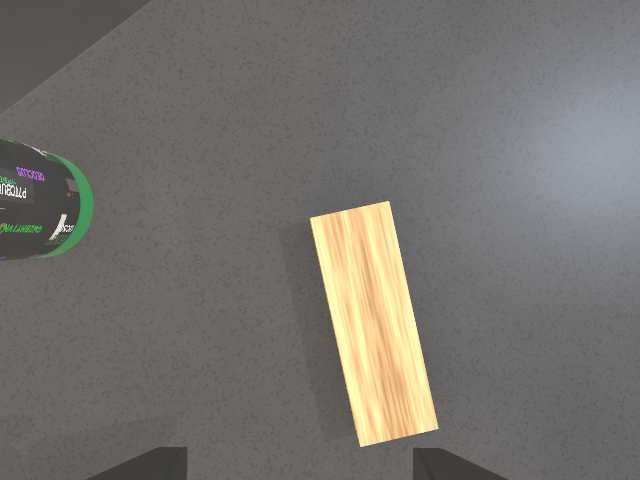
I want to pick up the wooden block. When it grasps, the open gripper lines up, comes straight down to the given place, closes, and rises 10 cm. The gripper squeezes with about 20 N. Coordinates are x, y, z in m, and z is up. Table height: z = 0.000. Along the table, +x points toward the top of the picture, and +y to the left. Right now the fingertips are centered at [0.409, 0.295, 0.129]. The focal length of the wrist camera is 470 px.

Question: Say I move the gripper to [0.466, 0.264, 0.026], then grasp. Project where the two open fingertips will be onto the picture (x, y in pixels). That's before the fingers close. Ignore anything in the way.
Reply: [302, 249] and [427, 251]

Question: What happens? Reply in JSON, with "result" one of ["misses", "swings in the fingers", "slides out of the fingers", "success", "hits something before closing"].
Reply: {"result": "misses"}
